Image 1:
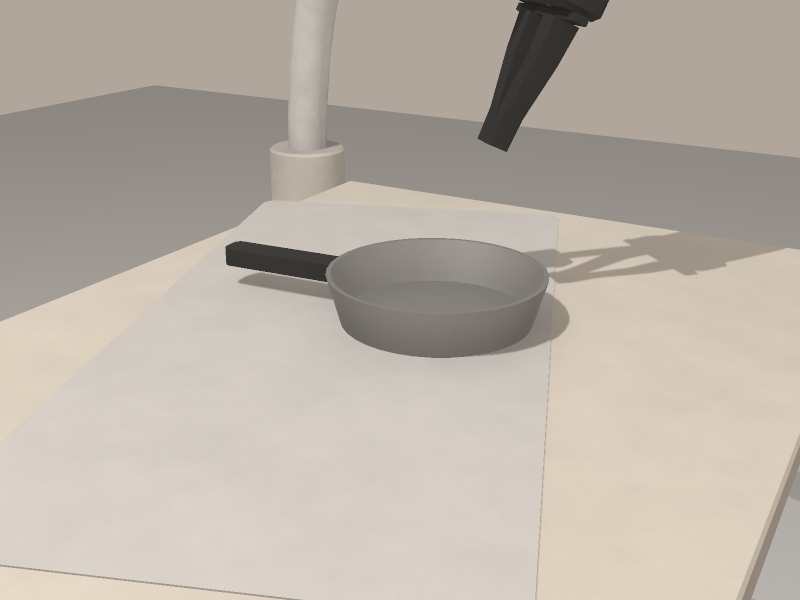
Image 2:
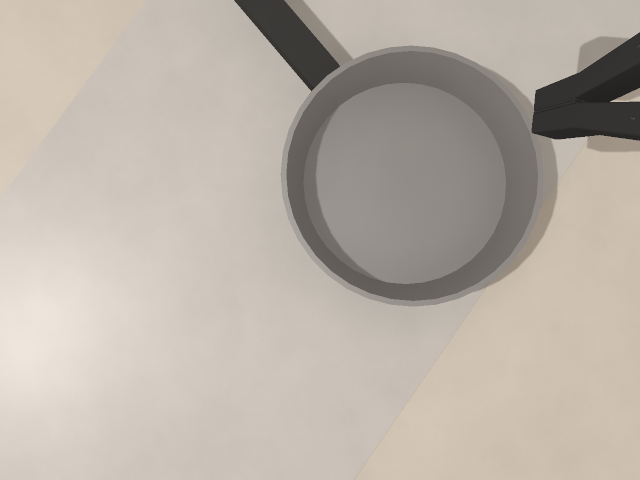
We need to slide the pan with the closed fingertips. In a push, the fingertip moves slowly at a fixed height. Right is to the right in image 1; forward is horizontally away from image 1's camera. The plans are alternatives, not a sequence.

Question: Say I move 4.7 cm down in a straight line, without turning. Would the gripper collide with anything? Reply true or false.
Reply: false

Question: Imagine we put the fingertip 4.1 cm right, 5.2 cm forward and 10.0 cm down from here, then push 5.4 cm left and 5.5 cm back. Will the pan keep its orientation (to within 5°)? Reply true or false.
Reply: true

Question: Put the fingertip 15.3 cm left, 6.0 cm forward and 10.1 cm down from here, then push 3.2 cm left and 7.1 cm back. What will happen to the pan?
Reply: It slides, and turns counterclockwise by about 20° (seen from above).

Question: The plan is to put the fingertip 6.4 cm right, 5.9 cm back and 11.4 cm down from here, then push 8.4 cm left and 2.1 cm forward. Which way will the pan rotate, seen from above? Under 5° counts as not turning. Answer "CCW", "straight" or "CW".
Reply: straight

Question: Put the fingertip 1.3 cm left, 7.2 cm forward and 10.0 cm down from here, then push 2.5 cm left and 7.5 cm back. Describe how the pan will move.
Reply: It slides along with almost no turn.

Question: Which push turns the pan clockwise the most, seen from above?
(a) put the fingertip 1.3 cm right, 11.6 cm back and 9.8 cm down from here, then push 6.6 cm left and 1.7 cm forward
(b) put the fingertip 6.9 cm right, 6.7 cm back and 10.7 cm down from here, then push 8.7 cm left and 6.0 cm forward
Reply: (a)
